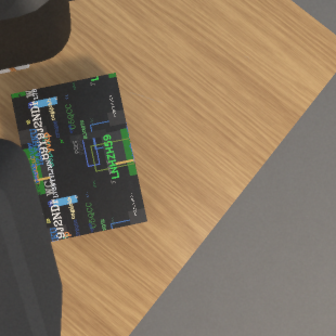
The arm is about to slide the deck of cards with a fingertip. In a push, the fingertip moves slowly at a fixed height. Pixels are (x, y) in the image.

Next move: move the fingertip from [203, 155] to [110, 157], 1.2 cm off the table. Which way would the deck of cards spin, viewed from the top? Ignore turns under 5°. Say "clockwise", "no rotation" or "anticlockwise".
no rotation

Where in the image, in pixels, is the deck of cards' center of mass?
[78, 156]

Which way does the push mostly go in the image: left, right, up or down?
left
